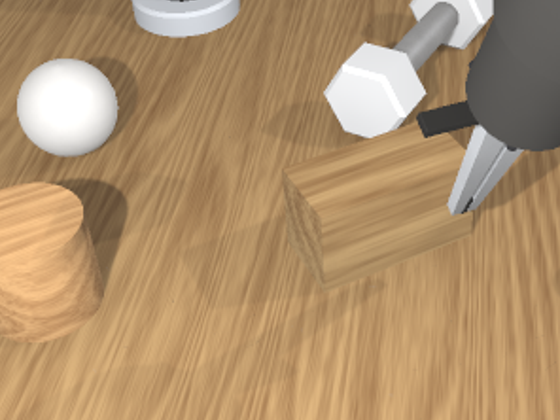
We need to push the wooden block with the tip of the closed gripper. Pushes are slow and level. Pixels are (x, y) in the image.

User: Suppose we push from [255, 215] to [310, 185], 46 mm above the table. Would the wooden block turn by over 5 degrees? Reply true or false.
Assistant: true

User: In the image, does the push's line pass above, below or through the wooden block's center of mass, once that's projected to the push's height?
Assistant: Above it

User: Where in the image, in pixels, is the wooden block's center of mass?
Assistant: [379, 202]
